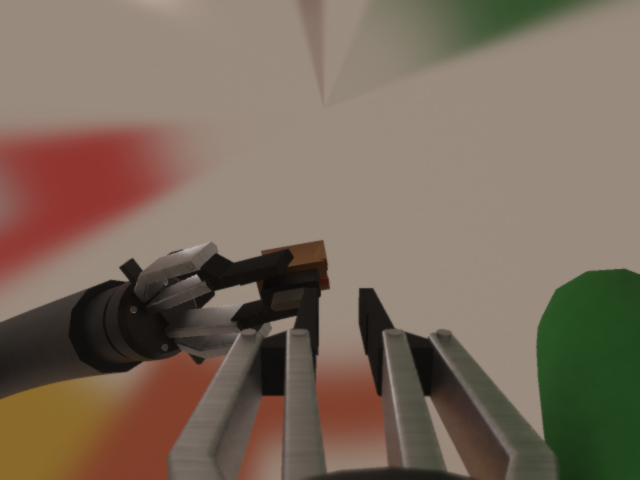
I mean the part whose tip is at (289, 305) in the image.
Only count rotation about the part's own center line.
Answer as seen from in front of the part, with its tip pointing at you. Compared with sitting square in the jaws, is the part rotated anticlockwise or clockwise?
clockwise
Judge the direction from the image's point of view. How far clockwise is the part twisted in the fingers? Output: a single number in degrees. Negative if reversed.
19
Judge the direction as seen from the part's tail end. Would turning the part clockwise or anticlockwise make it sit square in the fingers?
clockwise
